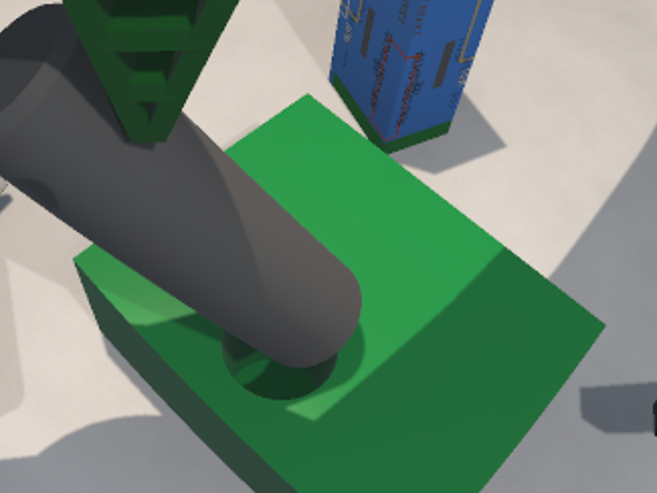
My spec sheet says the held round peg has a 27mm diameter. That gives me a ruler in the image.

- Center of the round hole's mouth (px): (280, 345)
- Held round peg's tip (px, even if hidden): (312, 314)
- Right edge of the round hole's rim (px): (338, 354)
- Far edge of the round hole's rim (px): (288, 294)
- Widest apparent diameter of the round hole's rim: 117 px
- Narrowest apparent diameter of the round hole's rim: 105 px
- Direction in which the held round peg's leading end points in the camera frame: [0.45, 0.55, 0.70]
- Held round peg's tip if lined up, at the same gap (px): (281, 332)
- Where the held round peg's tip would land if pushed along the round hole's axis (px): (309, 328)
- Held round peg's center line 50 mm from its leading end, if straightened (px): (337, 188)
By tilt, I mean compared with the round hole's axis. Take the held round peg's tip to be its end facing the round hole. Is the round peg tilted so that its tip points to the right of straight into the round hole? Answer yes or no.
yes
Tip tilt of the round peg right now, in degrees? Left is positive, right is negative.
-33.7°
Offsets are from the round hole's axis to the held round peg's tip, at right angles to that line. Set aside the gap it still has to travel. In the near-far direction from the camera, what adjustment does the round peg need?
Move it nearer the camera.
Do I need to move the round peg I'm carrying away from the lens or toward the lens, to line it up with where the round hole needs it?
I need to move it toward the lens.
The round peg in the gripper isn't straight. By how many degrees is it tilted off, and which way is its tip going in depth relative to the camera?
6.1°, tip away from the camera
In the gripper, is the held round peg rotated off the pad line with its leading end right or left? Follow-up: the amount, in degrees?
Right, 26.7 deg
